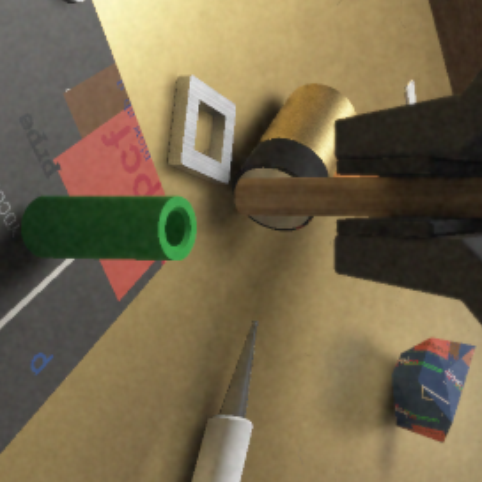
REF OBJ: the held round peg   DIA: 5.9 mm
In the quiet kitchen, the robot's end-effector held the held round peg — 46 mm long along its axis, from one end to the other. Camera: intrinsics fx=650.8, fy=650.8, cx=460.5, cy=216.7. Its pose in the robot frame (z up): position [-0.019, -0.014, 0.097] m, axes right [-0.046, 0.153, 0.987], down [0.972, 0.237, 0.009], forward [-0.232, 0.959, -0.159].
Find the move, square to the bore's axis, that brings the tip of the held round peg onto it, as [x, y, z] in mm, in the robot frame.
[3.3, 8.6, 0.0]

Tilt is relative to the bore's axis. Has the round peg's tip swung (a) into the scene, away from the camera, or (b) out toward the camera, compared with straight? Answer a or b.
a

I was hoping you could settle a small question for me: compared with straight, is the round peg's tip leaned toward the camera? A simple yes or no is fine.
No
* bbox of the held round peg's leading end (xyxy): [234, 177, 254, 215]
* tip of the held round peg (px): [244, 196]
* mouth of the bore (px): [178, 228]
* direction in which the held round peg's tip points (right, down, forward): [-0.98, -0.01, 0.22]

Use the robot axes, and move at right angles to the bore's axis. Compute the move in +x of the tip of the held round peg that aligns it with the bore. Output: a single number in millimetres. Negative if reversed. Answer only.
3
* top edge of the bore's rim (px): [178, 210]
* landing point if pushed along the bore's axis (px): [150, 196]

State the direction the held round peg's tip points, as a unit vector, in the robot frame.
[-0.02, 0.06, -1.00]
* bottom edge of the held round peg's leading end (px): [244, 215]
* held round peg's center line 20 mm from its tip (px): [366, 197]

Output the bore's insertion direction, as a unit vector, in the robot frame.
[0.00, 0.00, -1.00]

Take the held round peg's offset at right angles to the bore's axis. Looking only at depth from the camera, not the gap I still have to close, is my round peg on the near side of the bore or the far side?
It's on the near side.

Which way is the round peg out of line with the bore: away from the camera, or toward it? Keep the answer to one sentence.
It is out of line toward the camera.
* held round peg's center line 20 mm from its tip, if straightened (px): [369, 197]
